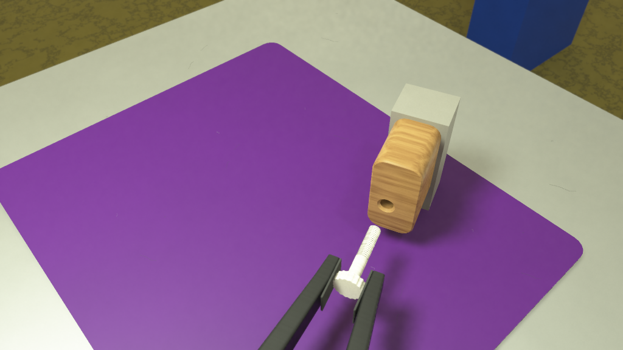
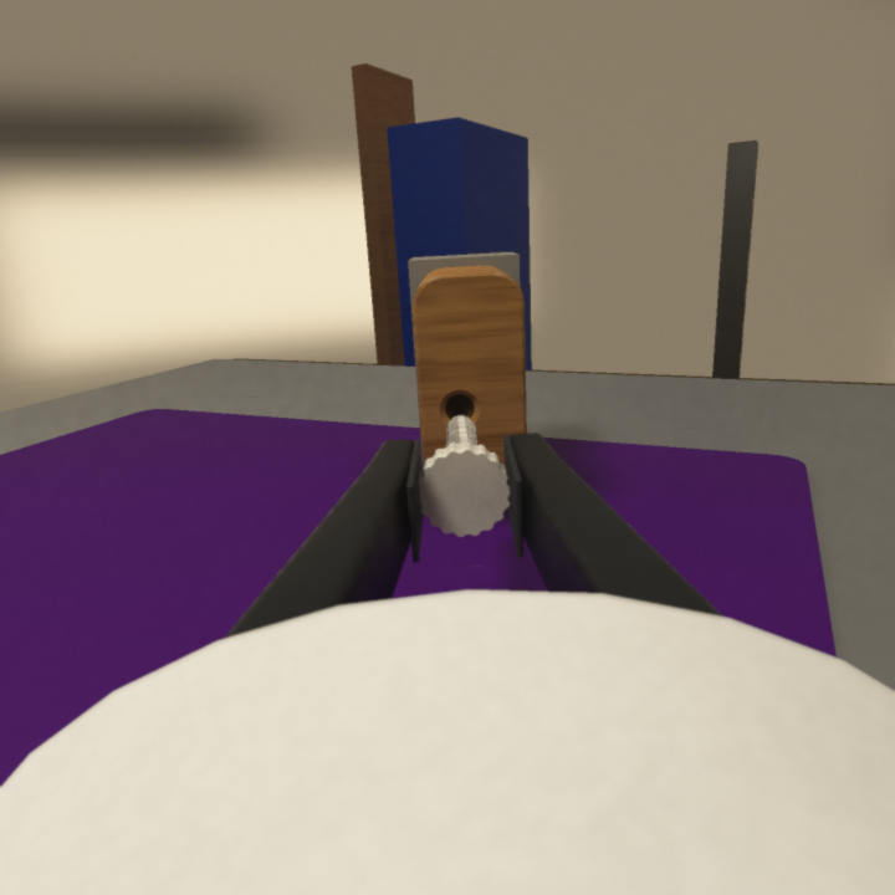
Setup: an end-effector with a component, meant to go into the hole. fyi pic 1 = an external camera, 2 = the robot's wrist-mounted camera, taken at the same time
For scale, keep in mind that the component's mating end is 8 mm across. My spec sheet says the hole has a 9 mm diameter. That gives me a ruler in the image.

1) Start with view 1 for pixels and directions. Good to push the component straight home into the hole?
Yes. It's lined up and straight, so push it straight in.
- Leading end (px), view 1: [375, 229]
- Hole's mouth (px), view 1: [385, 205]
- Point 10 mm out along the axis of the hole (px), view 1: [380, 216]
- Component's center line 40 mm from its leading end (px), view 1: [352, 279]
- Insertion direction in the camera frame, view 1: [0.41, -0.67, 0.62]
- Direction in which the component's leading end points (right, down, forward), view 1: [0.41, -0.67, 0.62]
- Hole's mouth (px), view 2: [459, 409]
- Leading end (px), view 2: [461, 429]
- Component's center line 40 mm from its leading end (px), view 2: [463, 481]
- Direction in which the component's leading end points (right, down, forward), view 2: [0.01, -0.31, 0.95]
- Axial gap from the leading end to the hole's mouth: 21 mm
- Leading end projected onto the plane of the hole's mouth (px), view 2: [459, 409]
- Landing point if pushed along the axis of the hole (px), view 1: [385, 205]
